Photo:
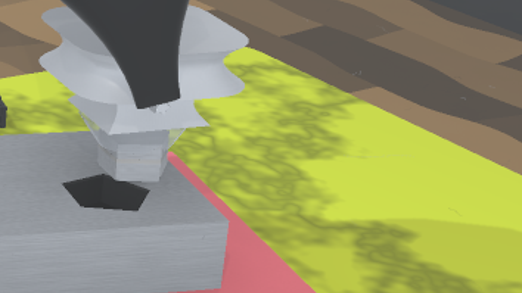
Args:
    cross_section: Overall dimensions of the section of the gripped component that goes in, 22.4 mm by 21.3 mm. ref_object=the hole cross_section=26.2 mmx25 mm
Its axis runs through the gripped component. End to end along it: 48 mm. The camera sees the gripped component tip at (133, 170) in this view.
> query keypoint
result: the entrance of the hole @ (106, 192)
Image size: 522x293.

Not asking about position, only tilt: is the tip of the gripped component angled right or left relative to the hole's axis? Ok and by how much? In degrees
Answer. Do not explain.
2° right
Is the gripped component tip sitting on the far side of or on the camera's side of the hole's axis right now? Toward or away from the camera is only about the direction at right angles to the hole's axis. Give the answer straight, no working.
Far side
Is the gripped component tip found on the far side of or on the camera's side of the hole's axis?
Far side
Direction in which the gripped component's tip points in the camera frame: [-0.04, 0.97, 0.23]
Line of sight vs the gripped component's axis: 68°
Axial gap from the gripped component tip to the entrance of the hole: 1 mm
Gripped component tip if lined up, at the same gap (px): (106, 191)
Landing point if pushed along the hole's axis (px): (133, 171)
